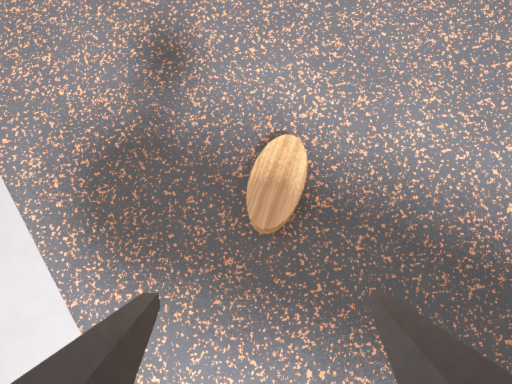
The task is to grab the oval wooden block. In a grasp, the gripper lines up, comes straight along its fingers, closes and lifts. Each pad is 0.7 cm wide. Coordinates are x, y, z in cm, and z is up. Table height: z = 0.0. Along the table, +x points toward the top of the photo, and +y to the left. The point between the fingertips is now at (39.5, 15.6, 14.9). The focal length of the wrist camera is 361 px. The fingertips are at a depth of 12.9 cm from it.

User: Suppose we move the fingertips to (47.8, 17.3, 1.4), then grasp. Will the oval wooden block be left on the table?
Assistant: Yes

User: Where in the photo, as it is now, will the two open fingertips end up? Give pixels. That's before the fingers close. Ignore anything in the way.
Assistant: (193, 183) and (289, 182)

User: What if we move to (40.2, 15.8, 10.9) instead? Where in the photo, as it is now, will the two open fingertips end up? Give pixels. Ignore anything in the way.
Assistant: (180, 281) and (340, 281)

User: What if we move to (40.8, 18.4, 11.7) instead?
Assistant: (121, 267) and (285, 266)

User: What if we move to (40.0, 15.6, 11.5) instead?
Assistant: (181, 285) and (347, 285)

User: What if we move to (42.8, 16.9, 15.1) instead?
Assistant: (131, 208) and (330, 206)

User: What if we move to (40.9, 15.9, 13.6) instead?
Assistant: (164, 262) and (350, 261)

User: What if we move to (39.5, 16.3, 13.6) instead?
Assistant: (151, 298) and (342, 297)
